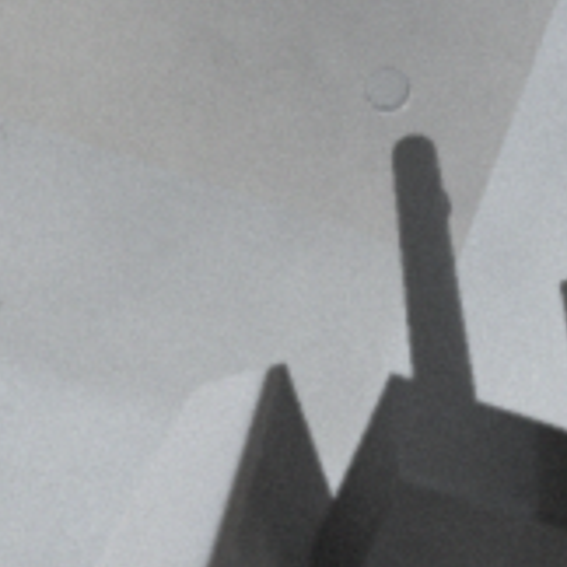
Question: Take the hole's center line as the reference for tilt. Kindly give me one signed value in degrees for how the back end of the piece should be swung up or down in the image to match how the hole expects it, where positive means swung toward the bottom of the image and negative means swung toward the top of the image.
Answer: -9°
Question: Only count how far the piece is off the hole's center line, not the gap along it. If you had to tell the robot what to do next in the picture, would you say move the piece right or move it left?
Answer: I'd say move it left.
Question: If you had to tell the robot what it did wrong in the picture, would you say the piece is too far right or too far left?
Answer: I'd say it's too far right.
